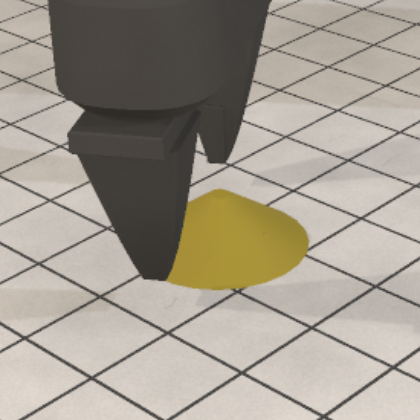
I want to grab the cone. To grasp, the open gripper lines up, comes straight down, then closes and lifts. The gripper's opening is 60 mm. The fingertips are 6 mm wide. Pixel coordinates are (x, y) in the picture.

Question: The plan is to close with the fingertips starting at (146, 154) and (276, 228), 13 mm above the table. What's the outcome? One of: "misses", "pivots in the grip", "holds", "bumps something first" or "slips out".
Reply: slips out
